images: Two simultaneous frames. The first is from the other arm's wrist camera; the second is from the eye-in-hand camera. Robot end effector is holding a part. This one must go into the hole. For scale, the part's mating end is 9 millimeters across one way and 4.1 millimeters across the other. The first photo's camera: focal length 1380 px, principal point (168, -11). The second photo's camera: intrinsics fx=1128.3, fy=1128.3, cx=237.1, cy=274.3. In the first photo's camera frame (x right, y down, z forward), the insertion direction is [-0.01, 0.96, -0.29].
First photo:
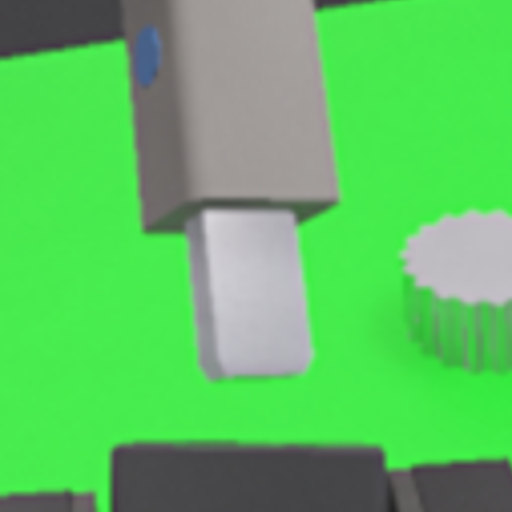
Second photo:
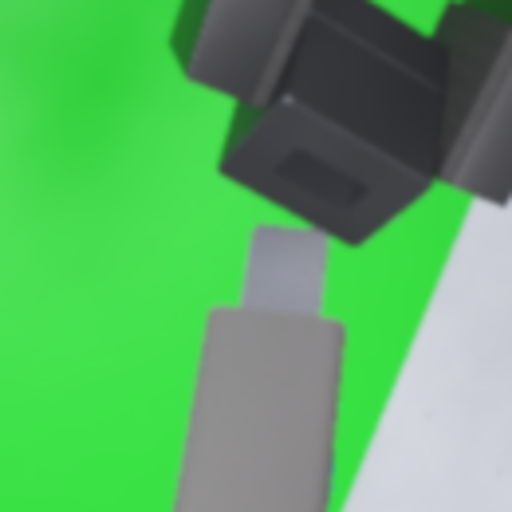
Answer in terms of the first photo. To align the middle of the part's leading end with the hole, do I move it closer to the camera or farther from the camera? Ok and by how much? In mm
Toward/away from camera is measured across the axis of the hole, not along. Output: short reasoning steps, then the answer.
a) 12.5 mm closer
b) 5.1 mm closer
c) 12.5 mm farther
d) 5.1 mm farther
The first photo: leading end at (257, 377), hole at (253, 443)
The second photo: leading end at (291, 234), hole at (322, 180)
Let g be the gap along the axis, d the offset away from the first photo's camera, and s the offset to the right in the first photo
s ≈ 0.4 mm
In the first photo it looks 5.3 mm out along the axis: 1.0 g + 0.03 d = 5.3
In the second photo it looks 6.9 mm out along the axis: 0.74 g + 0.63 d - 0.26 s = 6.9
Solving: g = 5.1 mm, d = 5.1 mm
So: b
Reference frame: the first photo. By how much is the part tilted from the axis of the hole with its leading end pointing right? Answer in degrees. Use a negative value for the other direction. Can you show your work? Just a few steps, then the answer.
Leading end at (257, 377)
30 mm back along its center line: (220, 46)
If it were straight, that would be at (255, 35)
The difference has a component of 35.0 px left
At about 10.87 px/mm, that's 35.0 / 10.87 = 3.2 mm
Its tail end leans asin(3.2 / 30) = 6° that way, so its leading end points right
So: +6
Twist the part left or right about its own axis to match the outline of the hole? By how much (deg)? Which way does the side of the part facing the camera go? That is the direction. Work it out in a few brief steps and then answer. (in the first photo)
Across its leading end, its midline runs from (216, 379) to (297, 376)
Matched to the hole, that would run from (212, 382) to (302, 372)
So it's rolled about 30° right
So: left, 30°
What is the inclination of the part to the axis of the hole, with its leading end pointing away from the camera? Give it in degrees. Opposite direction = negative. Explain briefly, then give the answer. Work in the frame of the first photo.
If it were straight, the part would be seen about 91° from end-on
It's seen about 97° from end-on
Its tail end leans 97 - 91 = 6° farther from the camera, so its leading end points closer to the camera
So: -6
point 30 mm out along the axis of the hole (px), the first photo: (251, 78)
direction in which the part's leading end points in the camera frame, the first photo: [0.09, 0.92, -0.38]
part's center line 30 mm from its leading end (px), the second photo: (256, 479)
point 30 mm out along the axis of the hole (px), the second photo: (277, 399)
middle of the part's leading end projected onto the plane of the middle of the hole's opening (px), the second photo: (298, 202)
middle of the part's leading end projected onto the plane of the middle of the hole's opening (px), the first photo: (257, 441)
